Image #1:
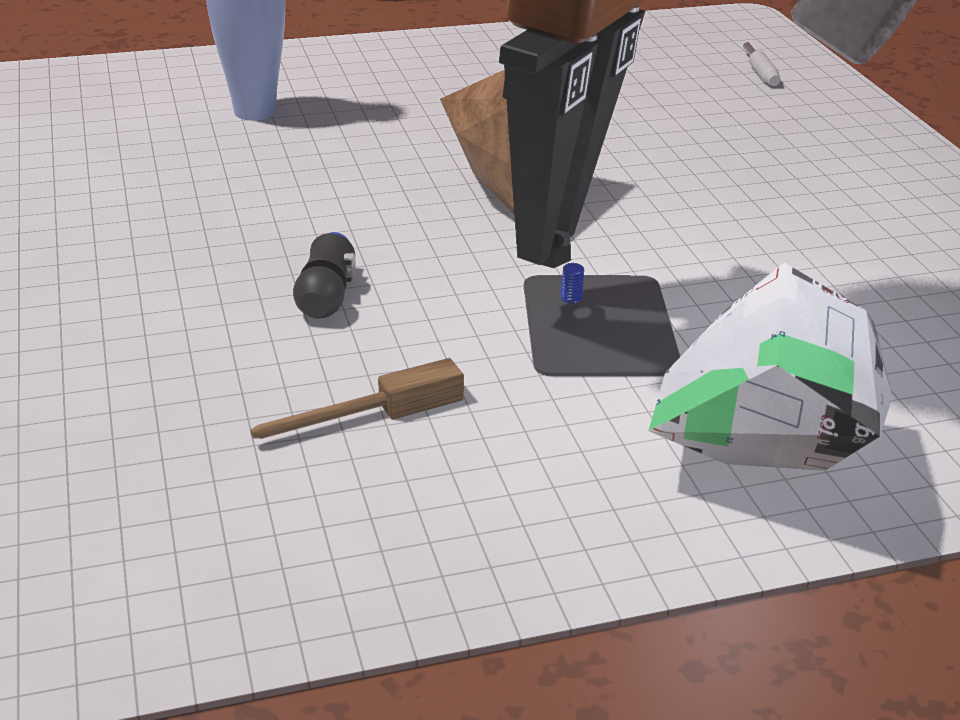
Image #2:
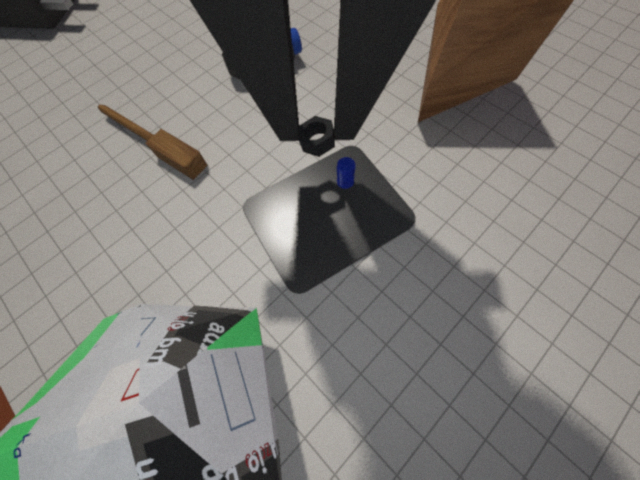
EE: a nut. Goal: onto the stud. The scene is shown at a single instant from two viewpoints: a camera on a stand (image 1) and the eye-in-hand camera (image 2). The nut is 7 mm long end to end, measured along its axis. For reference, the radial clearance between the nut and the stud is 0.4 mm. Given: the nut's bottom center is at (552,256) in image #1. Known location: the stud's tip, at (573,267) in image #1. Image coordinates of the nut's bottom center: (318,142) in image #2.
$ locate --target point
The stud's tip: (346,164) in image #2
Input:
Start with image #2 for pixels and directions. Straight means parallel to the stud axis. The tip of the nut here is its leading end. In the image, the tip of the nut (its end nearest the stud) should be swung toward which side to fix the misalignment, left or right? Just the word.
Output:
left
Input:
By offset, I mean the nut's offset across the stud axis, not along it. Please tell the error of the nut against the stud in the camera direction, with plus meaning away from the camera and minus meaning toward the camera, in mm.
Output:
+4 mm
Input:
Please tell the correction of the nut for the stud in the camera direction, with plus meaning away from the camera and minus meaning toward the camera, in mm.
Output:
-4 mm
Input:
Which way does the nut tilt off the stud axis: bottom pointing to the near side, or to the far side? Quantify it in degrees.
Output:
near side, 0.7°
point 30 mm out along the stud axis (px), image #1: (579,193)
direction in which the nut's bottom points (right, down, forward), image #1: [0.06, 0.74, 0.67]
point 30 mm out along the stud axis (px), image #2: (348,107)
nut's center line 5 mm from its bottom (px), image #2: (316,133)
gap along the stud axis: 9 mm
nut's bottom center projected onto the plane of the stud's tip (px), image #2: (320,157)
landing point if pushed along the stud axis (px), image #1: (550,278)
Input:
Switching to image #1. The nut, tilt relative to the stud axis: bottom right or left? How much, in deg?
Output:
right, 4.2°
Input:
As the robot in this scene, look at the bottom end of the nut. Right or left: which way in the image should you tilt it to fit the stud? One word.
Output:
left
